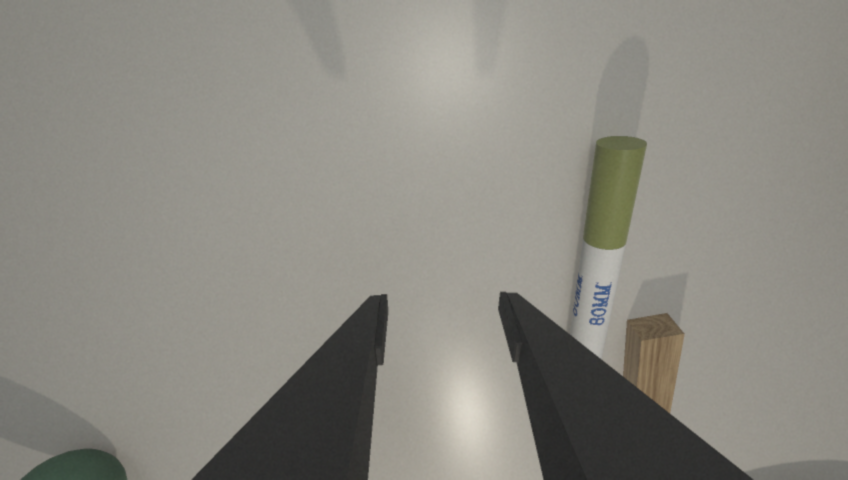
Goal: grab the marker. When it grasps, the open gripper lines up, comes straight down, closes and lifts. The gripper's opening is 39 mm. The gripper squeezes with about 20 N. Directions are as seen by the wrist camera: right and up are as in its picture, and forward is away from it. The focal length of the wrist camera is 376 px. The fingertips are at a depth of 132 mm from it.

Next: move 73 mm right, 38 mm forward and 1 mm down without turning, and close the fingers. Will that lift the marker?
Yes

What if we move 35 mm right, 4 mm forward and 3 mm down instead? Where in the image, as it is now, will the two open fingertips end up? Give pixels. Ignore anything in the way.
(484, 308) and (591, 305)

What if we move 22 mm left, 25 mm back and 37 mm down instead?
(304, 446) and (440, 443)

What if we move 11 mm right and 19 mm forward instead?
(420, 294) and (516, 292)

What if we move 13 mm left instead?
(350, 302) and (460, 299)
